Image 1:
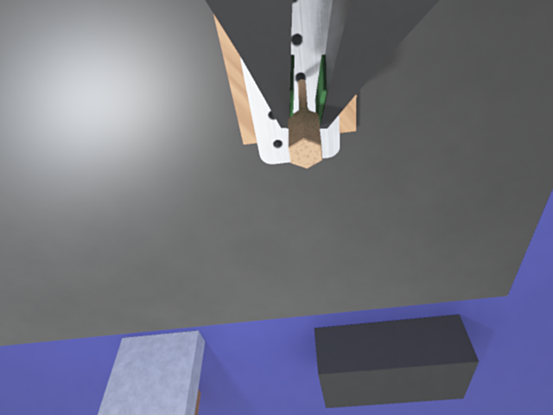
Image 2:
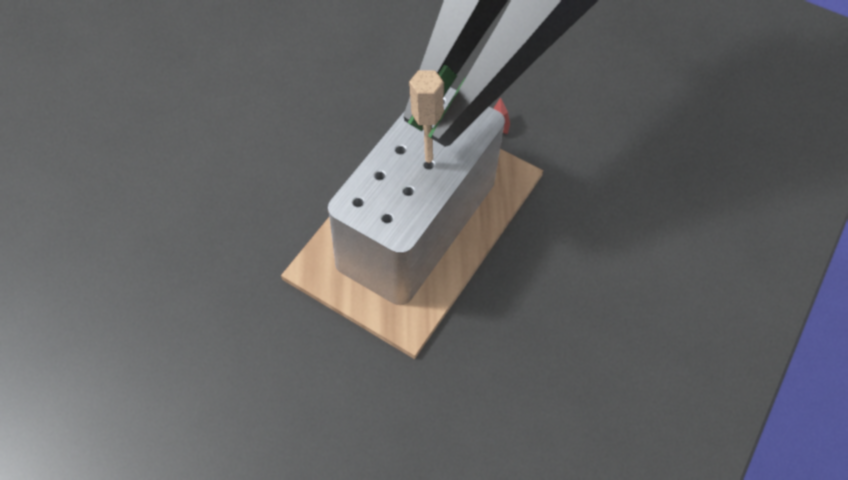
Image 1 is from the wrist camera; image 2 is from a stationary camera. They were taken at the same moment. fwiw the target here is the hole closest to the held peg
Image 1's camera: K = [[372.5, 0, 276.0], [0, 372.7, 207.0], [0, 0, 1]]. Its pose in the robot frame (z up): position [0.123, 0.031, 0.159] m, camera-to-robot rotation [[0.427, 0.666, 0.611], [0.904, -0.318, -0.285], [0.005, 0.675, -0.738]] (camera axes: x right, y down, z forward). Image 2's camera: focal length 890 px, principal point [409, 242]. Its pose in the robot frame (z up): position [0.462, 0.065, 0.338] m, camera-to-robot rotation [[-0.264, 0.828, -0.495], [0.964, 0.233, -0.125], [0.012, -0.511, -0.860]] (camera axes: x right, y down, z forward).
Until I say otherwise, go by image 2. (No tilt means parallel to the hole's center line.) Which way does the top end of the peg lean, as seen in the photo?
Left
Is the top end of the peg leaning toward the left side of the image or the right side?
Left side
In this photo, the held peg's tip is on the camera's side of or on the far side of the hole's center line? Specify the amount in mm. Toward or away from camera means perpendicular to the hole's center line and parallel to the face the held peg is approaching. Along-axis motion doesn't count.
1 mm to the camera's side
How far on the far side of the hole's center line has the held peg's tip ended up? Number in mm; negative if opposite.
-1
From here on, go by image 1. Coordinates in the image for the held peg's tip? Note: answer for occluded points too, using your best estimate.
[301, 83]
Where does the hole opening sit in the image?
[300, 78]
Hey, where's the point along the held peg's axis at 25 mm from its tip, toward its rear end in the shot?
[303, 108]
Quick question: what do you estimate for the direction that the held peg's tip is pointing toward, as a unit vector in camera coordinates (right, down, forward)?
[0.02, -0.71, 0.71]
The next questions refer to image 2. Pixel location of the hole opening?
[428, 164]
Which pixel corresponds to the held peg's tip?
[429, 158]
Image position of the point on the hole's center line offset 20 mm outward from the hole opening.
[430, 140]
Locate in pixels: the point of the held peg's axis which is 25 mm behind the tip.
[428, 128]
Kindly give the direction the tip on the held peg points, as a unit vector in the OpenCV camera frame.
[0.04, 0.50, 0.87]
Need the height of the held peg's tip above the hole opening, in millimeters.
6
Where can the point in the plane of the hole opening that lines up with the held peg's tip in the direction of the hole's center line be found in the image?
[428, 165]
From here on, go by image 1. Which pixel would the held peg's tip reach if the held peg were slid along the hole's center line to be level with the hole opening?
[301, 78]
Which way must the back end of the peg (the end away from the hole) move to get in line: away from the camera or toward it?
Toward it
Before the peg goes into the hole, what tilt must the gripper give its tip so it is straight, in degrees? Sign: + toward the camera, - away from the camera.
-2°
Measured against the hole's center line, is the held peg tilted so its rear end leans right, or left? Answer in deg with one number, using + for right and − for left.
-2
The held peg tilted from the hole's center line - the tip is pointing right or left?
right
